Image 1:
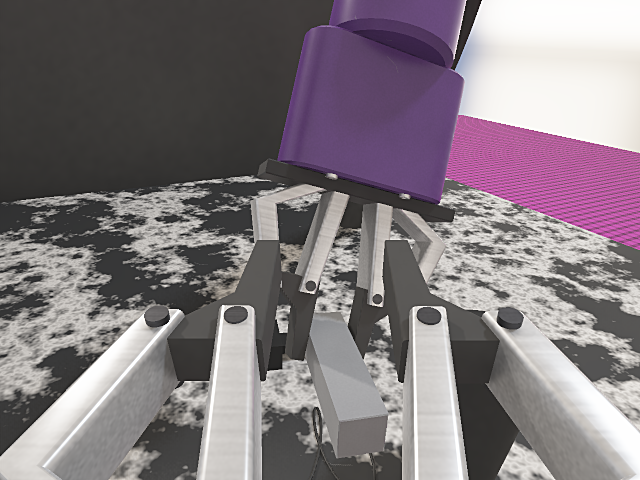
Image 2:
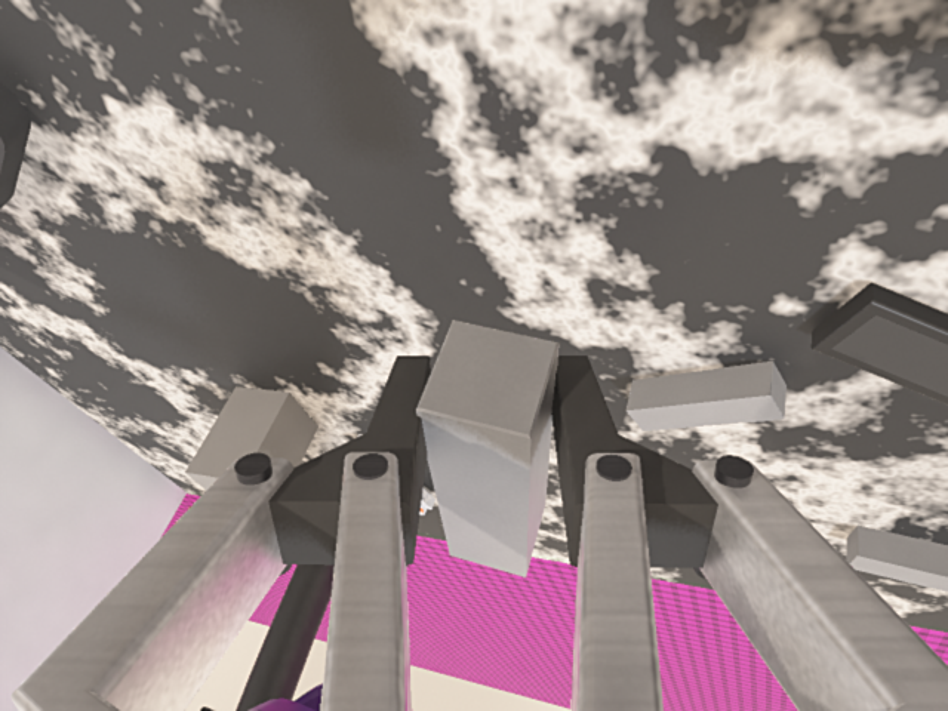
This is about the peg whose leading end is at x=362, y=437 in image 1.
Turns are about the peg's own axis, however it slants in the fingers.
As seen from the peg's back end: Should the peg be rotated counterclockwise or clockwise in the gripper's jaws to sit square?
counterclockwise

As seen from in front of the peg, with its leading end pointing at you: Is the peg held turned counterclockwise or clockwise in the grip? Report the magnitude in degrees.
16 deg counterclockwise

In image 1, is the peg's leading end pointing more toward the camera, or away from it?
toward
